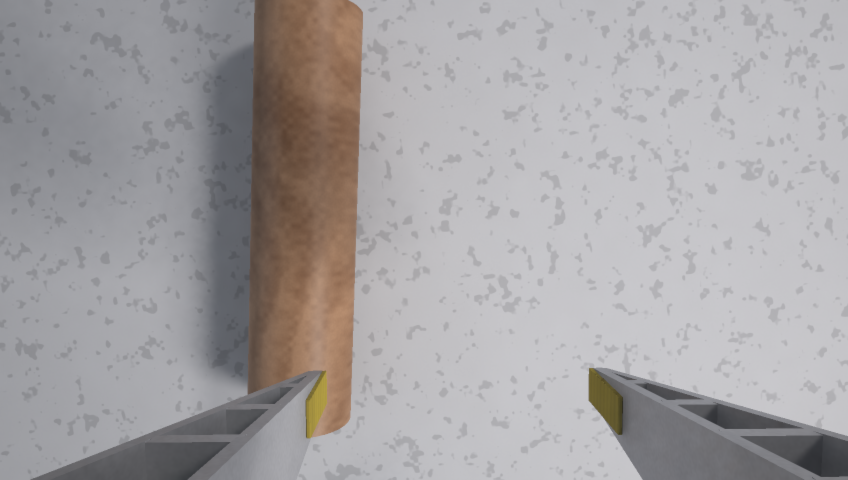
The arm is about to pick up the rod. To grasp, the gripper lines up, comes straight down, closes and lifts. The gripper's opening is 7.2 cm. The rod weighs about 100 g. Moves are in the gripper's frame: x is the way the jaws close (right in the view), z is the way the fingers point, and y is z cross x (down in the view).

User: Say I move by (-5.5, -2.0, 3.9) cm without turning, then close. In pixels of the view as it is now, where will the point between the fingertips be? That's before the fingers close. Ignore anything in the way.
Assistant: (291, 290)

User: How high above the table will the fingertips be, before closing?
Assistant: 3.3 cm

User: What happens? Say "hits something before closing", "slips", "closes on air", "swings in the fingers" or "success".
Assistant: slips

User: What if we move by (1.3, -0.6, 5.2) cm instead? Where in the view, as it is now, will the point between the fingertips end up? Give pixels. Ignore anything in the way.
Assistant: (482, 321)

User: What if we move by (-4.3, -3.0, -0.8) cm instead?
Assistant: (292, 283)

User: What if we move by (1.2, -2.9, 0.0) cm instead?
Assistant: (501, 279)

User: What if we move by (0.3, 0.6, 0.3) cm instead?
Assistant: (467, 403)

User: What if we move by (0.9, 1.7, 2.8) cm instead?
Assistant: (479, 406)

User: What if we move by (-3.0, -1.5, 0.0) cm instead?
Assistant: (347, 331)
